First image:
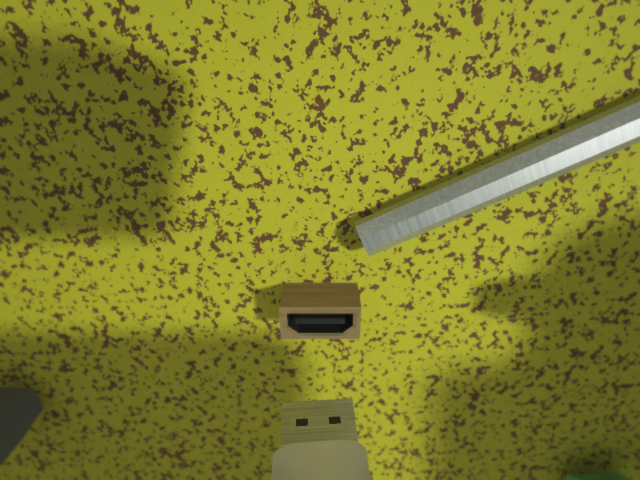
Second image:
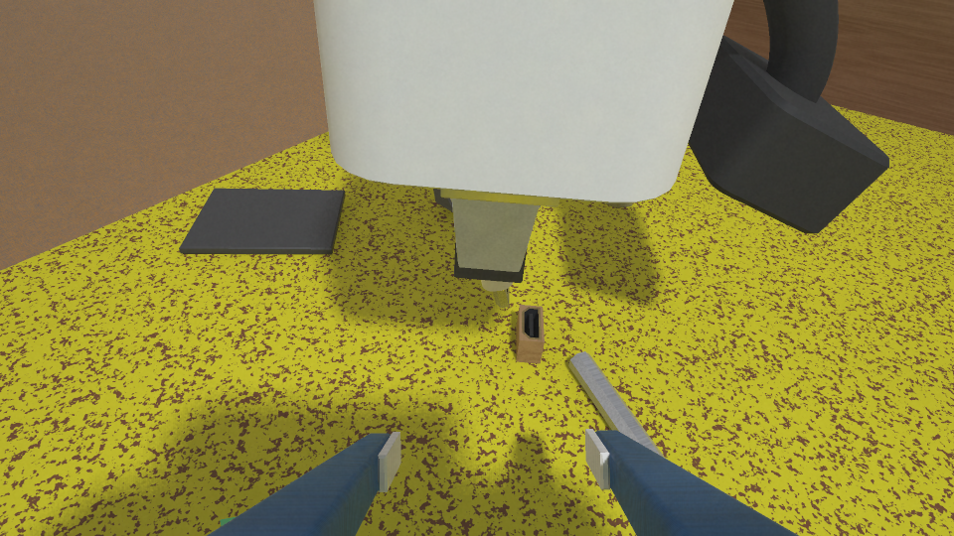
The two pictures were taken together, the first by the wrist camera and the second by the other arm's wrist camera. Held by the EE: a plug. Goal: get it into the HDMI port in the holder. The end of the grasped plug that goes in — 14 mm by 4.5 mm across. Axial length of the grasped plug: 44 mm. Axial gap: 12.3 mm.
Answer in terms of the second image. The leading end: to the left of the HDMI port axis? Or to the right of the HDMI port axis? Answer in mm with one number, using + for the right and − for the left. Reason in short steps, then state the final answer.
Leading end at (502, 293), HDMI port at (531, 322)
Gap along the axis ≈ 12.3 mm
Pushed straight in, it lands at (499, 319)
Its miss has a component of 31.8 px to the left
Scale that way ≈ 2.83 px/mm
Offset = 31.8 / 2.83 = 11.2 mm
=> -11.2
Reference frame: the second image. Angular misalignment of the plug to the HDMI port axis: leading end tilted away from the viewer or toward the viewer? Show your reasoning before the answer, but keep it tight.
Leading end at (502, 293)
10 mm back along its center line: (497, 272)
If it were straight, that would be at (505, 270)
The difference has a component of 1.7 px toward the viewer
At about 1.9 px/mm, that's 1.7 / 1.9 = 0.9 mm
Its rear end leans asin(0.9 / 10) = 5° that way, so its leading end points away from the viewer
=> away
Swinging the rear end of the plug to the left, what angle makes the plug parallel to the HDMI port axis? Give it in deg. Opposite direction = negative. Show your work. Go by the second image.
Leading end at (502, 293)
10 mm back along its center line: (497, 272)
If it were straight, that would be at (505, 270)
The difference has a component of 7.5 px to the left
At about 3.03 px/mm, that's 7.5 / 3.03 = 2.5 mm
Its rear end leans asin(2.5 / 10) = 14° that way, so its leading end points to the right
=> -14
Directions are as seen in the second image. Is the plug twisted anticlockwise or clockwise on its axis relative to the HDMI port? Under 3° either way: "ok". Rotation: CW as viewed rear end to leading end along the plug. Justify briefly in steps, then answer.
Across its leading end, its midline runs from (496, 294) to (509, 292)
Matched to the HDMI port, that would run from (496, 294) to (509, 292)
So it's rolled about 0°
=> ok
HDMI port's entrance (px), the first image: (320, 323)
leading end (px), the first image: (317, 405)
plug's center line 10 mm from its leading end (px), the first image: (320, 459)
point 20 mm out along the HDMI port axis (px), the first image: (318, 392)
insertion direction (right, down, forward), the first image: [0.00, -0.37, 0.93]
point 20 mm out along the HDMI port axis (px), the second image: (538, 279)
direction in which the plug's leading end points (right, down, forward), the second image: [0.20, 0.73, 0.65]
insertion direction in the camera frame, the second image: [-0.06, 0.78, 0.62]
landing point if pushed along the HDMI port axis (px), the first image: (318, 363)
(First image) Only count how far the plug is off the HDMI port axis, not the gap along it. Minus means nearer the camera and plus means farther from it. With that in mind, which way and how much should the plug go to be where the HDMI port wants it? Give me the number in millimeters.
-11.2 mm
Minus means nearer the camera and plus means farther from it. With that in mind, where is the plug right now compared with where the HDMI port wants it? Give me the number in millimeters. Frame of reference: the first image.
+11.2 mm
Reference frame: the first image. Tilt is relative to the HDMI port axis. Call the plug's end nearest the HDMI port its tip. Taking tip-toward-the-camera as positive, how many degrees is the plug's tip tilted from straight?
15 degrees
